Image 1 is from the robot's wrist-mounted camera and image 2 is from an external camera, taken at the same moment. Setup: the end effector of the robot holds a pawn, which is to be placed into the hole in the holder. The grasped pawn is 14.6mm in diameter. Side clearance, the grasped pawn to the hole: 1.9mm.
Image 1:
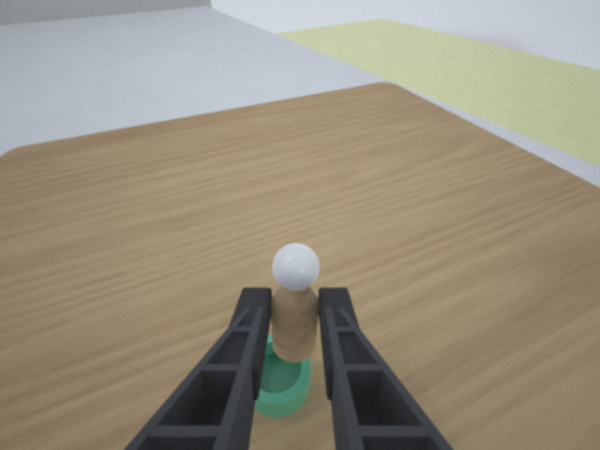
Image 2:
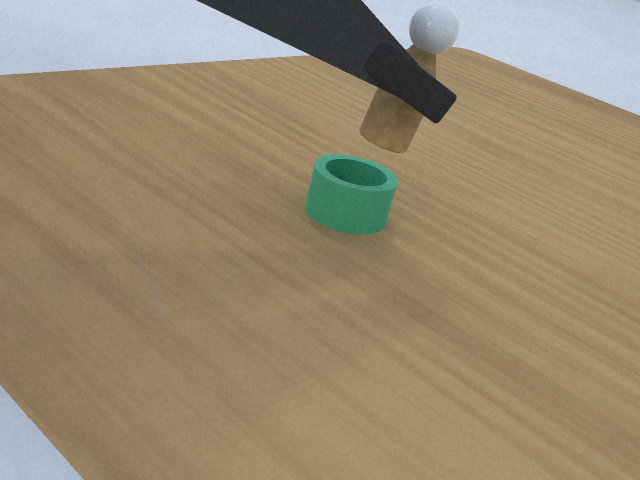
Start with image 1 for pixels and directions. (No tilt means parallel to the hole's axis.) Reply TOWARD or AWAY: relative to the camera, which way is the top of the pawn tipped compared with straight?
AWAY
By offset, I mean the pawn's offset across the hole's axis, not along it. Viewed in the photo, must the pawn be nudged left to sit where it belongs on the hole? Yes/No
Yes
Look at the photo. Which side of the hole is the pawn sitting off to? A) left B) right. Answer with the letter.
B
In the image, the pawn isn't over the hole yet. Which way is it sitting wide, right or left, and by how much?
Right, 7 mm
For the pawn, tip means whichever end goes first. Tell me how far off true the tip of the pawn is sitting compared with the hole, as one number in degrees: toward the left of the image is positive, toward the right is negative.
3°
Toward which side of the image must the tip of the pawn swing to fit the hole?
Right
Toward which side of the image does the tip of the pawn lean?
Left
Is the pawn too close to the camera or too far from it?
Too far
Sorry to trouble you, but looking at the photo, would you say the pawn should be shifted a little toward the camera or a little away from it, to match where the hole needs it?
toward
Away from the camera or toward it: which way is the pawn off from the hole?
away
